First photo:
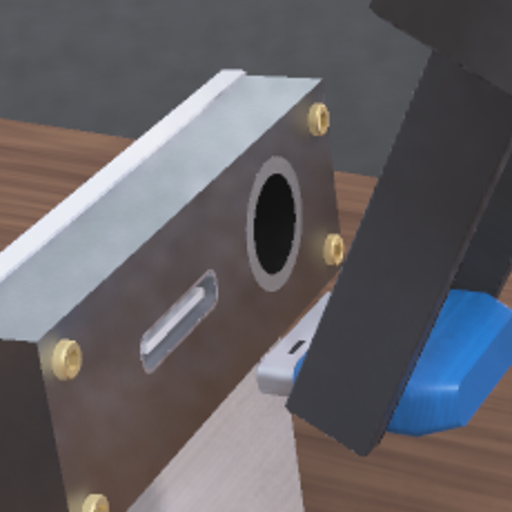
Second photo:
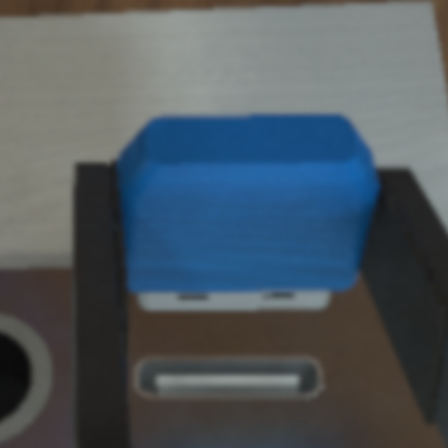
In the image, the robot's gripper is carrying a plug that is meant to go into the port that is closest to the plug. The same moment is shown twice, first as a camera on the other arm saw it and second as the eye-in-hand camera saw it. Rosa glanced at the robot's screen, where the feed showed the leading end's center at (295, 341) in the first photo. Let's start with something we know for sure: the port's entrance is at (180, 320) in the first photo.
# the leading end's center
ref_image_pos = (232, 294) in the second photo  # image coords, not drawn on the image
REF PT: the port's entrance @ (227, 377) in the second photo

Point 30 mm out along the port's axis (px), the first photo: (359, 334)
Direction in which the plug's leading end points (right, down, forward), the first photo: [-0.93, -0.13, 0.33]
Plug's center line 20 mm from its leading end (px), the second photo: (242, 203)
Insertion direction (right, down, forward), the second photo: [0.12, 0.63, 0.76]
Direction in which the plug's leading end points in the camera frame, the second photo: [0.04, 0.65, 0.76]
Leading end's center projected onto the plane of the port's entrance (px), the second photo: (234, 367)
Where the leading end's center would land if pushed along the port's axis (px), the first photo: (179, 331)
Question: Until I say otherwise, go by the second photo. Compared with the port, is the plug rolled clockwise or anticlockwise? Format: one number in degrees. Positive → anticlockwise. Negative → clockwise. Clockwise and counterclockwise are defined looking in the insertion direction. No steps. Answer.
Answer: 3
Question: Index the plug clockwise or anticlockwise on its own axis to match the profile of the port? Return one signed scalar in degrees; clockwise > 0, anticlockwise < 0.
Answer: 3
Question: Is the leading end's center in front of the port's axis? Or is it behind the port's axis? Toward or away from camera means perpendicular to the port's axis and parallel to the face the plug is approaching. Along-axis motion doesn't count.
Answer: Behind
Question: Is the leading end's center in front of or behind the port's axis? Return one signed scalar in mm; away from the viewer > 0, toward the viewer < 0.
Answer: 2
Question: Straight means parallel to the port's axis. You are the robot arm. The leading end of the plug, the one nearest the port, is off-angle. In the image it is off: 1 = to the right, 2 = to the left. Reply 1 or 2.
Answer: 2
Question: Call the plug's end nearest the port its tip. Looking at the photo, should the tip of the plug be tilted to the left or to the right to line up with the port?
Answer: To the right.
